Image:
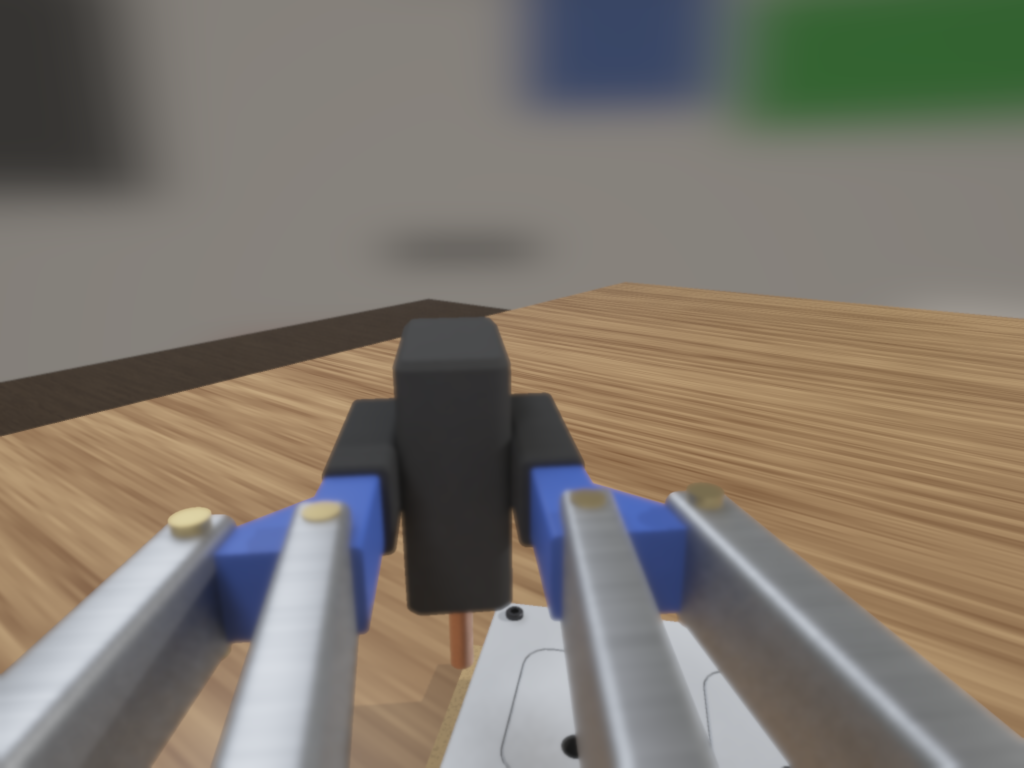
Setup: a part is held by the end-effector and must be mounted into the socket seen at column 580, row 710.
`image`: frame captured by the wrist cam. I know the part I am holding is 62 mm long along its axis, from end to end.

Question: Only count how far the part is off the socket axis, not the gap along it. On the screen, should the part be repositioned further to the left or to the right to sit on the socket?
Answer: It should be repositioned further to the right.

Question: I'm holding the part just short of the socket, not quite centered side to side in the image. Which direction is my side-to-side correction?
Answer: Rightward.

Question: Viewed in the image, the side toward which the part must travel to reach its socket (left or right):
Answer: Right

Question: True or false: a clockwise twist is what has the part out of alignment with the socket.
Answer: False

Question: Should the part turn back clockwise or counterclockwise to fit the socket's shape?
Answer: clockwise

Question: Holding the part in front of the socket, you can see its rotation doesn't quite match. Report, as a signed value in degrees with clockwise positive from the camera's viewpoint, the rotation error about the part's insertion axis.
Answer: -17 degrees
